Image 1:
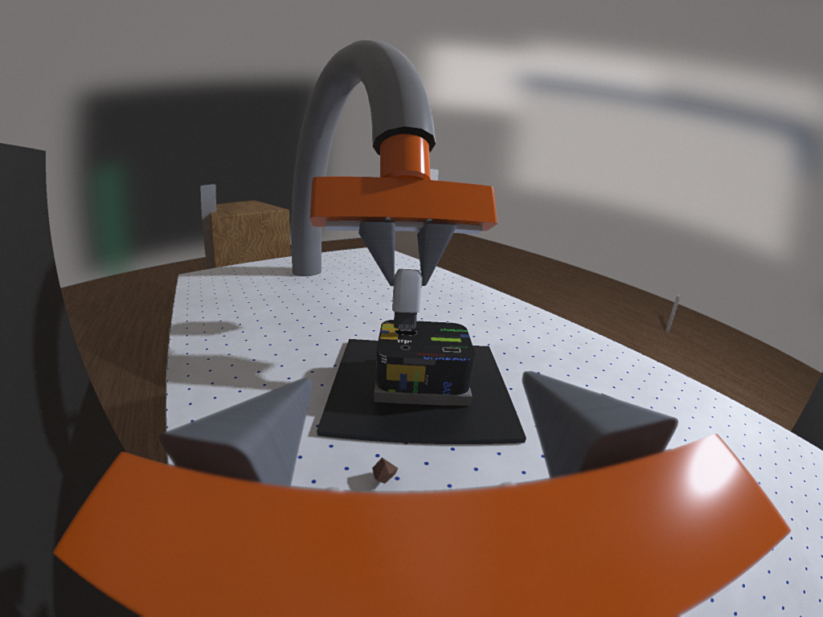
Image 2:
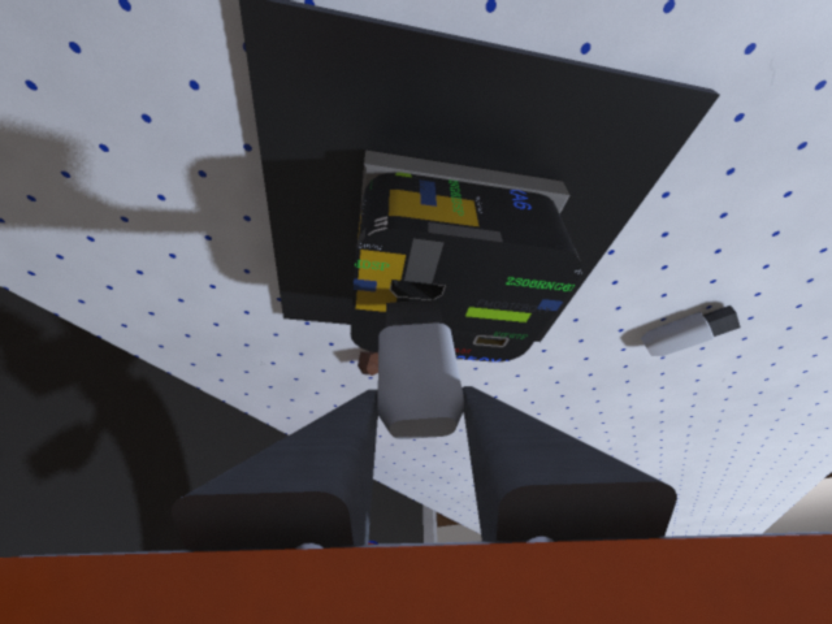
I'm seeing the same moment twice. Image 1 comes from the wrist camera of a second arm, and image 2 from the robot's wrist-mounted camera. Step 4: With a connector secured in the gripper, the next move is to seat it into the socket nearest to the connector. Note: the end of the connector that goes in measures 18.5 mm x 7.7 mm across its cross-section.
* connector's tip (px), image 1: (405, 328)
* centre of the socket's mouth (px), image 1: (405, 332)
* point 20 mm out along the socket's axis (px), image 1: (407, 311)
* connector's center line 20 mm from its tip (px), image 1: (406, 304)
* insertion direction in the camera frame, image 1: [-0.06, 0.92, 0.39]
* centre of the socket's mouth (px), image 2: (416, 290)
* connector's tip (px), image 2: (412, 309)
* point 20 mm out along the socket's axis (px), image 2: (418, 335)
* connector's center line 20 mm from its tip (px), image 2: (416, 348)
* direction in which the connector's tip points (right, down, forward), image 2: [-0.06, -0.63, 0.78]
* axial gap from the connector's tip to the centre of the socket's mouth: 6.2 mm
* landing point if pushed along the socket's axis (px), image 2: (412, 296)
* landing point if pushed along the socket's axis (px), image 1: (404, 334)

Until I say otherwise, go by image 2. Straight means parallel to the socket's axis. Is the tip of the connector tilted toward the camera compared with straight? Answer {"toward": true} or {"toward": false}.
{"toward": false}

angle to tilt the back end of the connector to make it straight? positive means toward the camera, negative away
-11°

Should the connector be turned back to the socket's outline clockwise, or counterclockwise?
clockwise

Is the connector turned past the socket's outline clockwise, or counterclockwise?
counterclockwise

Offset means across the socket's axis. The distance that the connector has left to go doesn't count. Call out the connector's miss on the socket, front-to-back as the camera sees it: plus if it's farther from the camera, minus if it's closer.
+3.1 mm

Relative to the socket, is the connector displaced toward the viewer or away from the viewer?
Away from the viewer

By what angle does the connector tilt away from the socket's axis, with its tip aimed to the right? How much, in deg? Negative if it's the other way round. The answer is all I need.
-2

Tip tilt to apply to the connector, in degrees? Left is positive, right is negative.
-2°

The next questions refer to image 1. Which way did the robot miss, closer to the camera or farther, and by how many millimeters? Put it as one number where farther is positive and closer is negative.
-3.4 mm

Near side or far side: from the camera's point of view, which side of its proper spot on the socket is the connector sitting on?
Near side

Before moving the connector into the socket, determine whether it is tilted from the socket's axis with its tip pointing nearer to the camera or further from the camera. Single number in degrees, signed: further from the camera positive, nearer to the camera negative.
-11

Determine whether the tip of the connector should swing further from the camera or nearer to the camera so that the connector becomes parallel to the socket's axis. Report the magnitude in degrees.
further, 11°
